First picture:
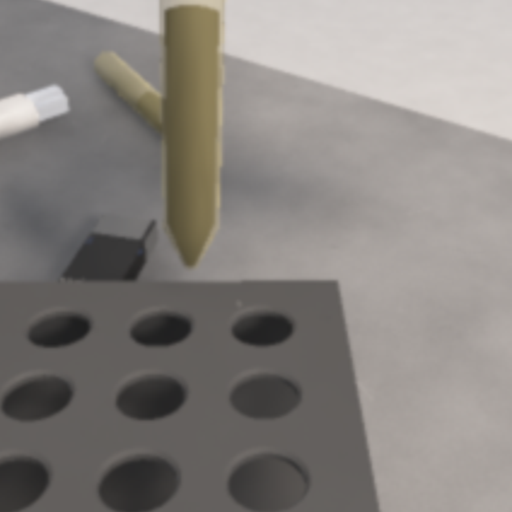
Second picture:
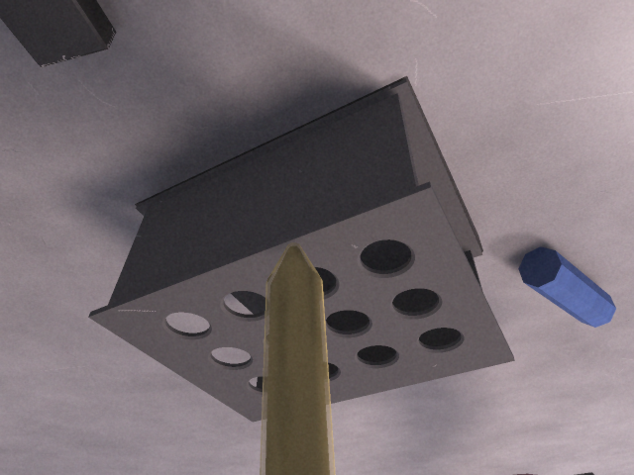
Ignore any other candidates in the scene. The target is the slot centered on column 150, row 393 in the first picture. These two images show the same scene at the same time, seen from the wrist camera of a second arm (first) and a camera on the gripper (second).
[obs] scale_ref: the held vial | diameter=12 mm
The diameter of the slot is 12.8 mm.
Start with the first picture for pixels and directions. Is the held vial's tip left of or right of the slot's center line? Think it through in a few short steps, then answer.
Tip at x=190, y=266, slot at x=150, y=393
Gap along the axis ≈ 3.4 mm
Pushed straight in, it lands at x=191, y=279
Its miss has a component of 47.2 px right
Scale that way ≈ 4.92 px/mm
Offset = 47.2 / 4.92 = 9.6 mm
So: right

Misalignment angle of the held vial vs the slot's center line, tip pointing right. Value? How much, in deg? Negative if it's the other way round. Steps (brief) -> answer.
Tip at x=190, y=266
50 mm back along its center line: x=191, y=49
If it were straight, that would be at x=180, y=44
The difference has a component of 10.6 px right
At about 5.27 px/mm, that's 10.6 / 5.27 = 2.0 mm
Its rear end leans asin(2.0 / 50) = 2° that way, so its tip points left
So: -2

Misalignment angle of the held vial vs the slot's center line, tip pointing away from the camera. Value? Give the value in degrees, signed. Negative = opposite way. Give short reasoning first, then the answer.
If it were straight, the held vial would be seen about 58° from end-on
It's seen about 55° from end-on
Its rear end leans 58 - 55 = 3° closer to the camera, so its tip points farther from the camera
So: 3

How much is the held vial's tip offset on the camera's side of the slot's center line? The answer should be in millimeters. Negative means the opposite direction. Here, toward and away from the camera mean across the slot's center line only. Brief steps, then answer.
The first picture: tip at x=190, y=266, slot at x=150, y=393
The second picture: tip at x=293, y=246, slot at x=347, y=324
Let g be the gap along the axis, d the offset away from the first picture's camera, and s the offset to the right in the first picture
s ≈ 9.6 mm
In the first picture it looks 26.9 mm out along the axis: 0.76 g + 0.65 d - 0.03 s = 26.9
In the second picture it looks -17.7 mm out along the axis: 0.83 g - 0.47 d - 0.29 s = -17.7
Solving: g = 3.4 mm, d = 37.8 mm
So: -37.8
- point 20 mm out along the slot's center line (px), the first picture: x=142, y=303
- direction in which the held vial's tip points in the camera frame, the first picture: [-0.05, 0.83, 0.55]
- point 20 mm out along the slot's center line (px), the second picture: x=349, y=389
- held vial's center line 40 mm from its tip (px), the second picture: x=296, y=421
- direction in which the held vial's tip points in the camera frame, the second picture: [-0.07, -0.73, 0.68]
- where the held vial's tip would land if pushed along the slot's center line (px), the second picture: x=294, y=236
